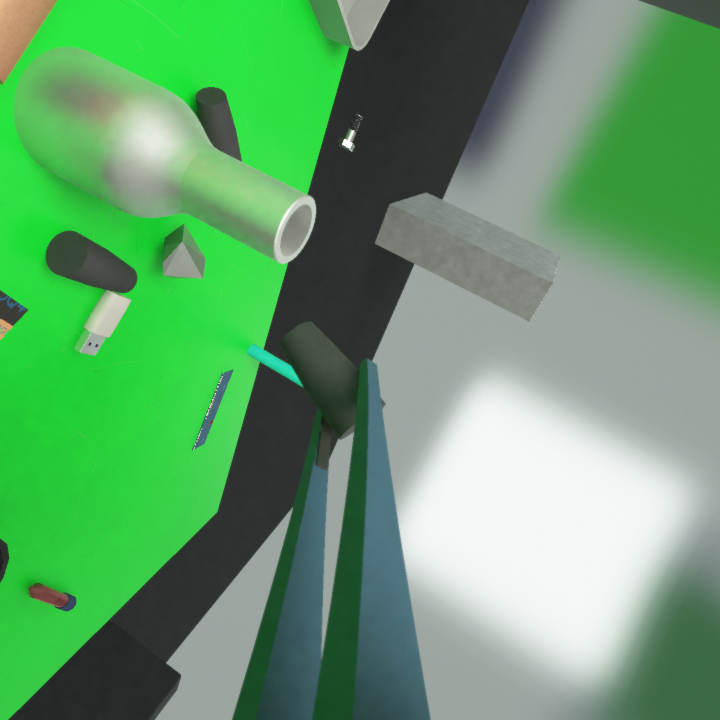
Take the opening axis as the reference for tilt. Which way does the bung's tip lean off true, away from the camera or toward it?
Away

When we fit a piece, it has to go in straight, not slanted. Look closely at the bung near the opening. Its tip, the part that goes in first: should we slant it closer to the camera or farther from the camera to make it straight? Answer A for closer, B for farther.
A

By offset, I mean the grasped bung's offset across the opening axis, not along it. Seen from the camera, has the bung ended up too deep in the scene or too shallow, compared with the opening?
Too deep

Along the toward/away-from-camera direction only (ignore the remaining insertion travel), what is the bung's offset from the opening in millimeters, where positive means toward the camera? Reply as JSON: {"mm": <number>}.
{"mm": -4.8}

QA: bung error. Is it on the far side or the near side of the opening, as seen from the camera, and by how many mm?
Far side, 4.8 mm

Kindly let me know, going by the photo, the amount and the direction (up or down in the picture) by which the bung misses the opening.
Down, 32.3 mm

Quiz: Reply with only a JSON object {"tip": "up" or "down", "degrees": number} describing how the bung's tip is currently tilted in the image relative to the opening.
{"tip": "up", "degrees": 21.5}

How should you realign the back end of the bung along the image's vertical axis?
Tilt it up
